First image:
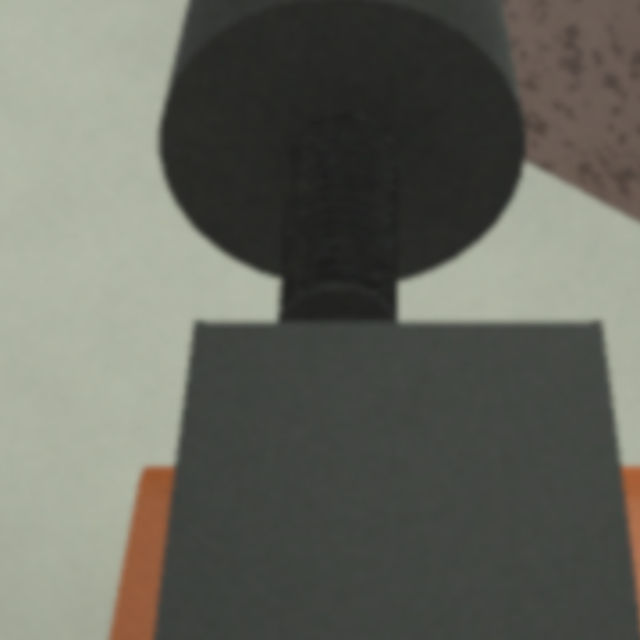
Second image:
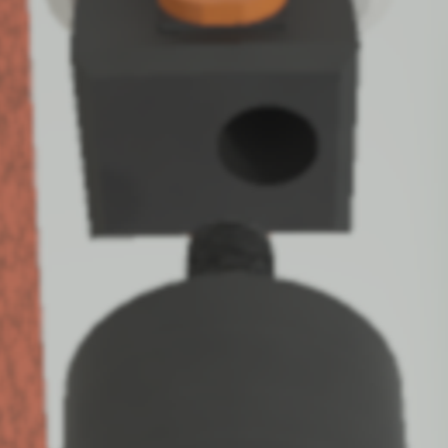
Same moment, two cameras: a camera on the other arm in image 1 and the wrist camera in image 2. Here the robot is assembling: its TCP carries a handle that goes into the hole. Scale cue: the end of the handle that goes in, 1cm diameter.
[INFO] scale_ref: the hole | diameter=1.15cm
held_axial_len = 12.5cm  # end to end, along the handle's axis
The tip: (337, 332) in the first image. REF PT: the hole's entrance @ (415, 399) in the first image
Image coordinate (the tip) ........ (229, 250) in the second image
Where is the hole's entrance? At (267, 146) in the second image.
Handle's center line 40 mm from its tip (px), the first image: (344, 51)
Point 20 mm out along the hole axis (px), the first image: (413, 220)
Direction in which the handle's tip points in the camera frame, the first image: [0.01, 0.64, -0.77]
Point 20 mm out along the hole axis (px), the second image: (275, 255)
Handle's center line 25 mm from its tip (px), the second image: (233, 410)
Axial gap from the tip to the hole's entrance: 11.6 mm
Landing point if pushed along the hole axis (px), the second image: (227, 188)
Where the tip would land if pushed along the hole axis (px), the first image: (333, 440)
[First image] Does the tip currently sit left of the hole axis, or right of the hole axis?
Left
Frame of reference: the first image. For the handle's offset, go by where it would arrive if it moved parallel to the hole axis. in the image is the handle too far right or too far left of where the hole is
too far left
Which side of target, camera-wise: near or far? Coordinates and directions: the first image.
Far.
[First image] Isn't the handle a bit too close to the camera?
No
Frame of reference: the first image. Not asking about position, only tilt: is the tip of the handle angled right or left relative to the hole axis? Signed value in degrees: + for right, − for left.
+1
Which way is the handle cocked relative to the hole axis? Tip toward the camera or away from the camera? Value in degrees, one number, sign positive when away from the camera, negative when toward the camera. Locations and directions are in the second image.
-1
